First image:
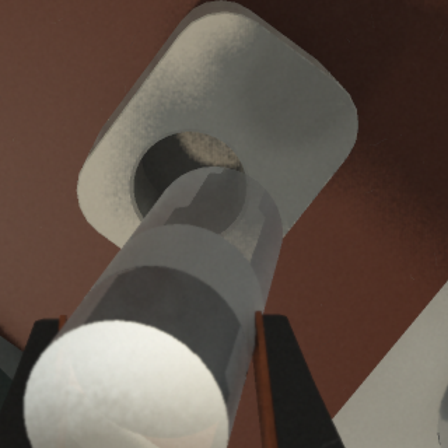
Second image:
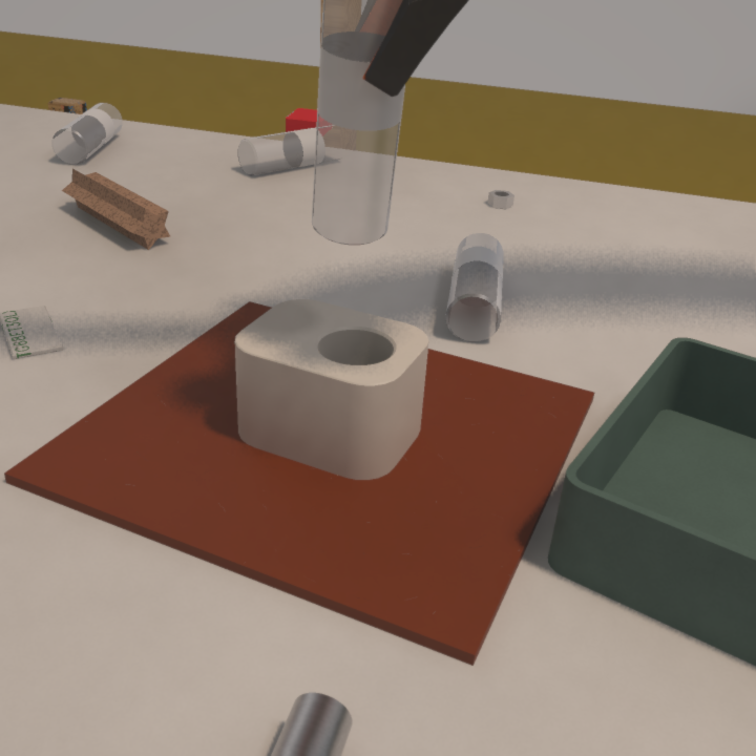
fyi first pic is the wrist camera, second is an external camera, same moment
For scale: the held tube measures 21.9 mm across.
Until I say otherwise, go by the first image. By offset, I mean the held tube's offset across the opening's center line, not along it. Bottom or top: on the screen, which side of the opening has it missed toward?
top
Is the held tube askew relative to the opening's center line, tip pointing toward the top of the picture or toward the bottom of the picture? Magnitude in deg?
Up, 1 deg
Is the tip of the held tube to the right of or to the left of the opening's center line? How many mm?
Right, 5.0 mm
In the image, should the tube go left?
Yes
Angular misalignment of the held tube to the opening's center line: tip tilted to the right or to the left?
Right
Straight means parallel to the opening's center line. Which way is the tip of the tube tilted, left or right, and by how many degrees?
Right, 9 degrees
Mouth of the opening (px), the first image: [190, 188]
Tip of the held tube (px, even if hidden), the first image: [218, 228]
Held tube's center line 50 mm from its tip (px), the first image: [158, 350]
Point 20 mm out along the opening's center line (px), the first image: [189, 215]
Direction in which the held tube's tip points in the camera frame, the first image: [0.20, -0.17, 0.96]
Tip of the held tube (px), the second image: [349, 227]
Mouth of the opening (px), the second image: [355, 345]
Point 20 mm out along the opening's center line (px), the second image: [358, 285]
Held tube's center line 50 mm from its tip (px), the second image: [364, 50]
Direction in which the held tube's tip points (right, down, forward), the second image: [-0.10, 0.76, 0.64]
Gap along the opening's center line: 36.0 mm
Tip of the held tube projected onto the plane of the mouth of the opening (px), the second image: [345, 337]
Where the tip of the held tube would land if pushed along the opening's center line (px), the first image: [214, 177]
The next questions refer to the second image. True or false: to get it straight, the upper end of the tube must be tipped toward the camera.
False
